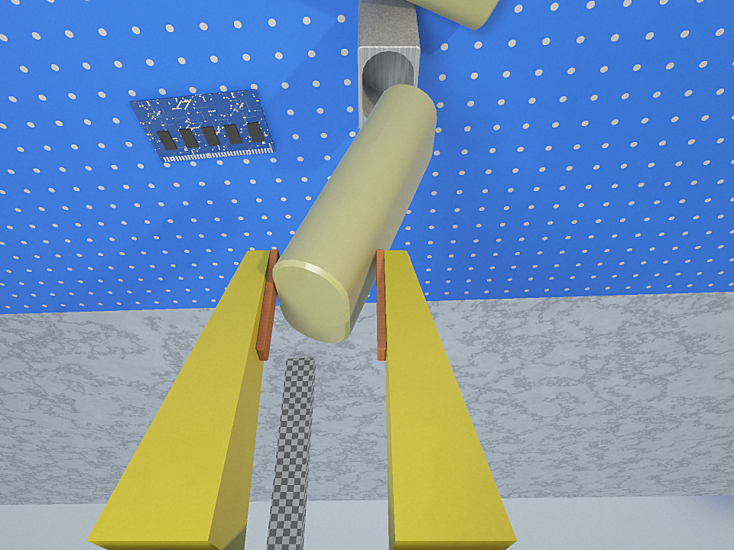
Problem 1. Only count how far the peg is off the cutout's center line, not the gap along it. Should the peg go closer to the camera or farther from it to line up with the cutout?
Farther
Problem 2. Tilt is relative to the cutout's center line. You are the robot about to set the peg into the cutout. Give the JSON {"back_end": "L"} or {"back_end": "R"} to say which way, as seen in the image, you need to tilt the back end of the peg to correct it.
{"back_end": "R"}
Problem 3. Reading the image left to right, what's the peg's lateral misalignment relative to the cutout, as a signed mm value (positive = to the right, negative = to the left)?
+7 mm
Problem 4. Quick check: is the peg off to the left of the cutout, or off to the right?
It's off to the right.
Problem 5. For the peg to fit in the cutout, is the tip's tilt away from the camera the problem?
Yes
